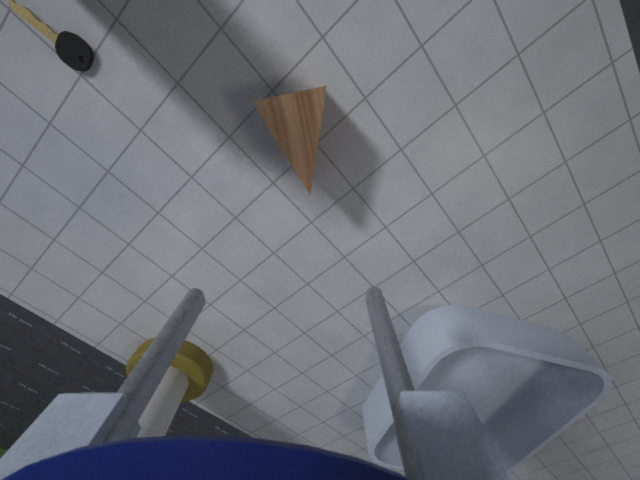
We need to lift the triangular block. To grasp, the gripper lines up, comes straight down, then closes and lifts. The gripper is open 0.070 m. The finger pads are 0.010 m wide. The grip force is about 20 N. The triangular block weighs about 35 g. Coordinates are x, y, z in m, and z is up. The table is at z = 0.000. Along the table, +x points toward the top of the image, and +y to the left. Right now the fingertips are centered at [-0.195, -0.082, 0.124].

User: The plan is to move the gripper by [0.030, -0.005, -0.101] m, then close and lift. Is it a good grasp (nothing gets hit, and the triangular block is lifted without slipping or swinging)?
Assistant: Yes
